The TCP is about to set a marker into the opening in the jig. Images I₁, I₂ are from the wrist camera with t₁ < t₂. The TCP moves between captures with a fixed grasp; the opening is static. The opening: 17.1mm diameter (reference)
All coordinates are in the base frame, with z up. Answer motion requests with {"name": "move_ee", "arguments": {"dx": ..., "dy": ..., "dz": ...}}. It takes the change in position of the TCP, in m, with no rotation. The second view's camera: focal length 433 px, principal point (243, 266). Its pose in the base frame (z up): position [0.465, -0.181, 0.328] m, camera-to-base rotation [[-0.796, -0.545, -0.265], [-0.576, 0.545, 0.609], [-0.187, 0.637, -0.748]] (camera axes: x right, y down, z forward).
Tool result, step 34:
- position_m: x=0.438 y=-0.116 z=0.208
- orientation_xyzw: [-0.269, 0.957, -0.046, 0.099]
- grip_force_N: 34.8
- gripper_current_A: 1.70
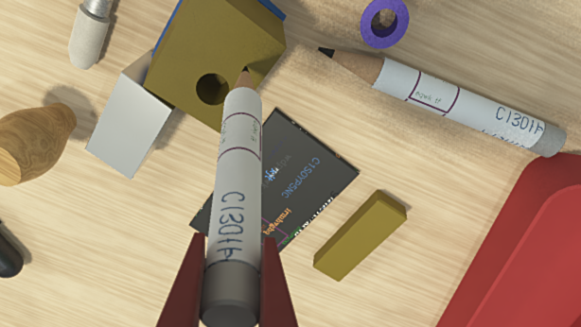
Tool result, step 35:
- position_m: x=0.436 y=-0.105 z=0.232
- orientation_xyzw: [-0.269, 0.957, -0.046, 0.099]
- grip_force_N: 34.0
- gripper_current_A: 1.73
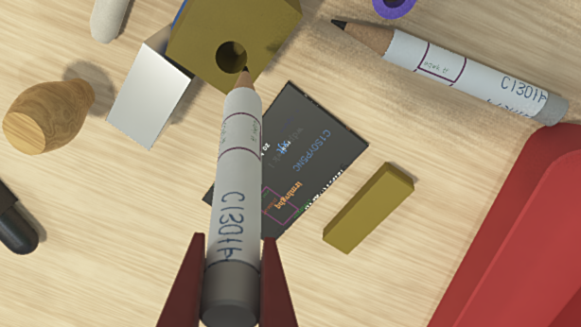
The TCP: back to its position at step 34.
{"name": "move_ee", "arguments": {"dx": 0.002, "dy": -0.011, "dz": -0.024}}

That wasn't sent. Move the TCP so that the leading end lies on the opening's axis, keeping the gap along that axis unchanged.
{"name": "move_ee", "arguments": {"dx": 0.003, "dy": 0.009, "dz": 0.001}}
